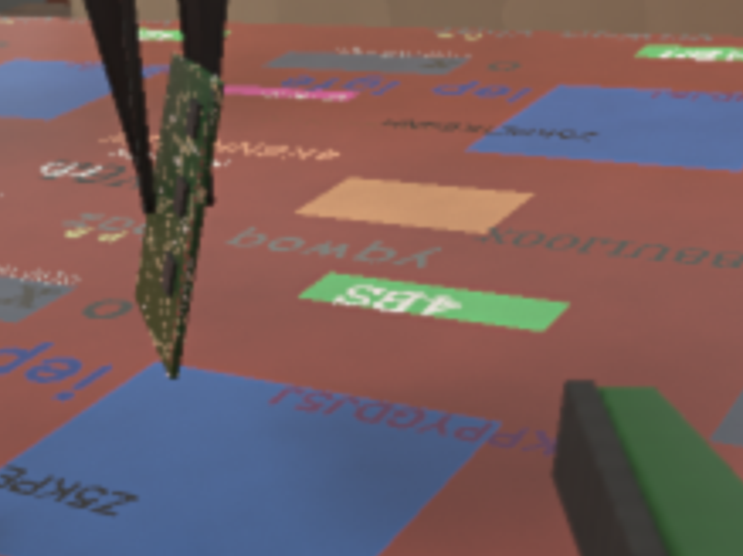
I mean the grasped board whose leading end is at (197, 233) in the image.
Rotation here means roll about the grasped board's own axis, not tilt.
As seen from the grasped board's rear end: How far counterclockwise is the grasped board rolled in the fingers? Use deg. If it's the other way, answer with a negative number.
15

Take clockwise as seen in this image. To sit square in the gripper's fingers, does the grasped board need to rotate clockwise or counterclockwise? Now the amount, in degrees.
Counterclockwise, 15 degrees

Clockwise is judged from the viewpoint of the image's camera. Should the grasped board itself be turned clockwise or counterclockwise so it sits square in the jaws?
Counterclockwise

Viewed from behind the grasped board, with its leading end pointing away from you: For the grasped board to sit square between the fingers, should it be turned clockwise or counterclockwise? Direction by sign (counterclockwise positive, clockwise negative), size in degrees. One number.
-15
